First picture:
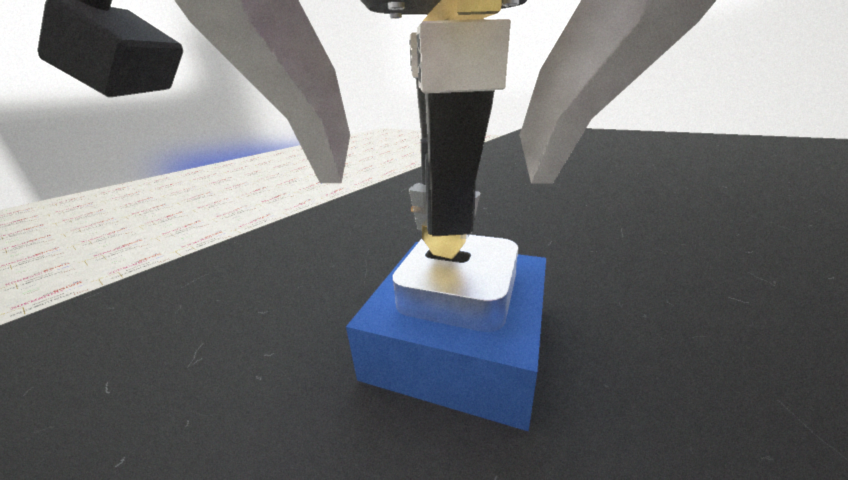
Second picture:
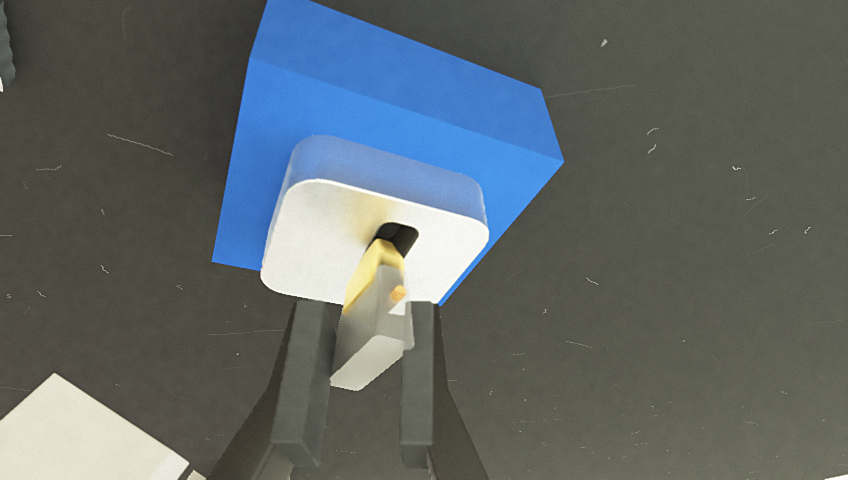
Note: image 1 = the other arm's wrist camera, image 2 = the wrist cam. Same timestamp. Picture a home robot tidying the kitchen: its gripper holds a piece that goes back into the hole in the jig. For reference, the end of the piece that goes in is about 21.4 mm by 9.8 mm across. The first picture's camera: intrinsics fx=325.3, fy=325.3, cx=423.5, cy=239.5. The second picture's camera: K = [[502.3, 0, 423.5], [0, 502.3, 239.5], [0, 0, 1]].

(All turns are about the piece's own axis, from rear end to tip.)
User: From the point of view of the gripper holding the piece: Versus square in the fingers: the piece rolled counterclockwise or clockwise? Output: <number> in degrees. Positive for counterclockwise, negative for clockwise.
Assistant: -30
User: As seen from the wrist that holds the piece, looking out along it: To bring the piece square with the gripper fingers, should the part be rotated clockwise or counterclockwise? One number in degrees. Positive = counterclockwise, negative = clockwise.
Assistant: 30
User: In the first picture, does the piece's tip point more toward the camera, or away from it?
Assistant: away
